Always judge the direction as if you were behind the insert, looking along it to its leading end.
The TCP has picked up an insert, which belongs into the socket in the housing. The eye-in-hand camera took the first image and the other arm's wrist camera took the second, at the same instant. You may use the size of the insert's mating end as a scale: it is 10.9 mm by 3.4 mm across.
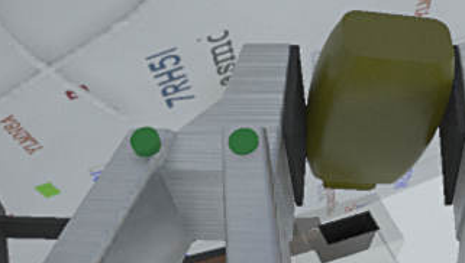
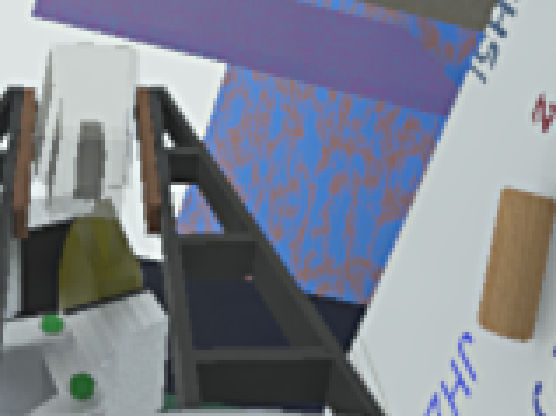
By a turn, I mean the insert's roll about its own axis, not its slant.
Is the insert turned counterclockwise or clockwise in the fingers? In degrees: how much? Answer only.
Counterclockwise, 4°
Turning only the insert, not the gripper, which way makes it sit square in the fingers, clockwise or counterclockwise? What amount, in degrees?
Clockwise, 4°
